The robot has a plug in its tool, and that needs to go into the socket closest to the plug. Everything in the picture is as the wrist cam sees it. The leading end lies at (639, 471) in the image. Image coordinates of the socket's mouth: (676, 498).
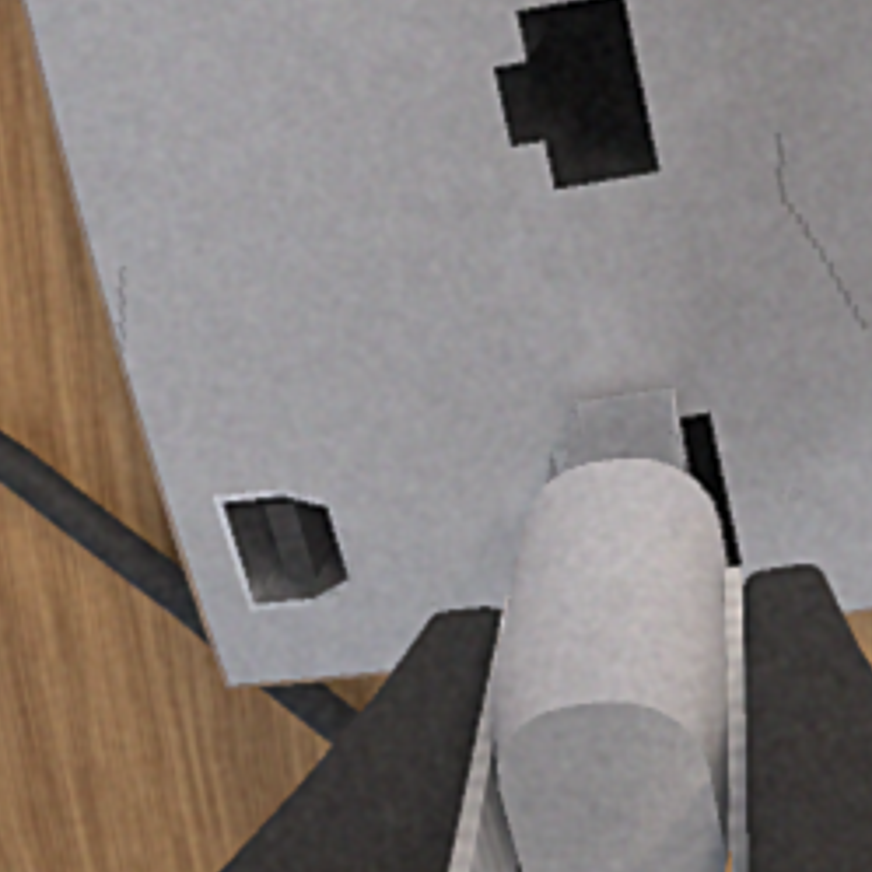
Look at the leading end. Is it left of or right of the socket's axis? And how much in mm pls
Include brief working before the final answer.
Leading end at (639, 471), socket at (676, 498)
Gap along the axis ≈ 0.3 mm
Pushed straight in, it lands at (639, 469)
Its miss has a component of 40.9 px left
Scale that way ≈ 14.68 px/mm
Offset = 40.9 / 14.68 = 2.8 mm
=> 2.8 mm left
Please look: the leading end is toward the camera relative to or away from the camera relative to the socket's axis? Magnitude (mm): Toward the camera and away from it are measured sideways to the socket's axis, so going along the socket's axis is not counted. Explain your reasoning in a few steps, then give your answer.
Leading end at (639, 471), socket at (676, 498)
Gap along the axis ≈ 0.3 mm
Pushed straight in, it lands at (639, 469)
Its miss has a component of 23.3 px toward the camera
Scale that way ≈ 13.0 px/mm
Offset = 23.3 / 13.0 = 1.8 mm
=> 1.8 mm toward
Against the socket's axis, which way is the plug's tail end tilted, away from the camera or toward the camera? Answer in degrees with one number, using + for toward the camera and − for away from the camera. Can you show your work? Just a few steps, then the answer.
Leading end at (639, 471)
30 mm back along its center line: (621, 711)
If it were straight, that would be at (595, 716)
The difference has a component of 8.4 px toward the camera
At about 15.52 px/mm, that's 8.4 / 15.52 = 0.5 mm
Its tail end leans asin(0.5 / 30) = 1° that way, so its leading end points away from the camera
=> 1
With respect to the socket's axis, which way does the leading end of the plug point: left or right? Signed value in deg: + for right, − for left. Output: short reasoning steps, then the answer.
Leading end at (639, 471)
30 mm back along its center line: (621, 711)
If it were straight, that would be at (595, 716)
The difference has a component of 24.7 px right
At about 19.29 px/mm, that's 24.7 / 19.29 = 1.3 mm
Its tail end leans asin(1.3 / 30) = 2° that way, so its leading end points left
=> -2
